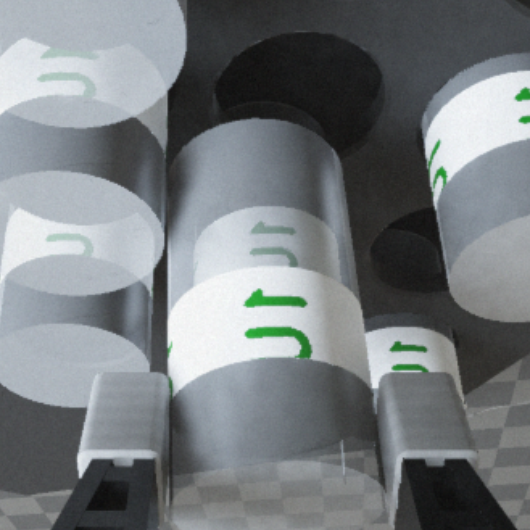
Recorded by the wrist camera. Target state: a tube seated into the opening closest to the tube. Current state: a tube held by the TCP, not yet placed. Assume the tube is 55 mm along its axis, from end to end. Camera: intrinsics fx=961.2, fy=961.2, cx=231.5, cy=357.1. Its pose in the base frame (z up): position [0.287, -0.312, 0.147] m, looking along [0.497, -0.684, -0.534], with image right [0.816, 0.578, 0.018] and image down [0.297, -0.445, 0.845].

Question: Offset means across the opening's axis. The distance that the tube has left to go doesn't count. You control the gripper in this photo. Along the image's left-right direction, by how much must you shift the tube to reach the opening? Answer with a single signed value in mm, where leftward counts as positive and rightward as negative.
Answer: -7.7 mm

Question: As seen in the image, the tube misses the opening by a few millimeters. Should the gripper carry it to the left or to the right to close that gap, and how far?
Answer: To the right, 7.7 mm

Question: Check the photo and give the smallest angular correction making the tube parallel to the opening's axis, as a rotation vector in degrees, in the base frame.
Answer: [1, -1, 0]

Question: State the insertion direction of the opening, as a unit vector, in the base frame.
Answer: [0.00, 0.00, -1.00]

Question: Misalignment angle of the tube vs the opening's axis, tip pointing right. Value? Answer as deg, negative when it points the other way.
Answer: -1

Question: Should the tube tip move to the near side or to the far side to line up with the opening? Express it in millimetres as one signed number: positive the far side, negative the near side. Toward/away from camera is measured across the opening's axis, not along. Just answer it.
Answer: -1.6

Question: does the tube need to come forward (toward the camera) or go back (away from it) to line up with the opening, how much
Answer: forward, 1.6 mm

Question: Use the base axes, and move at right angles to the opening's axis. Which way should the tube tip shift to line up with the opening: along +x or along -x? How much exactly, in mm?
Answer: +x, 4.9 mm

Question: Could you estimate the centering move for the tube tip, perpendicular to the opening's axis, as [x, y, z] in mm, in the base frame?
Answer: [4.9, 6.2, 0.0]

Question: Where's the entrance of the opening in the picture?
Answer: [299, 105]

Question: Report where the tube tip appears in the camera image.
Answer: [254, 178]

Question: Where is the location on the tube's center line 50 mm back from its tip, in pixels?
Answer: [275, 472]

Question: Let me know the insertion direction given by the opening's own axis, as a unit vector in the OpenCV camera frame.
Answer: [-0.02, -0.85, 0.53]

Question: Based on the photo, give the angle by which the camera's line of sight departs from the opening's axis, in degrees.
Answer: 43°

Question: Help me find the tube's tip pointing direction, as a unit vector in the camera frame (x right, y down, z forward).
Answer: [-0.04, -0.84, 0.54]

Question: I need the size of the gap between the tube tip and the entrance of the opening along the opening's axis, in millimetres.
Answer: 13.5 mm

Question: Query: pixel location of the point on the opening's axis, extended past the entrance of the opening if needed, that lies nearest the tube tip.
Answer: [304, 168]
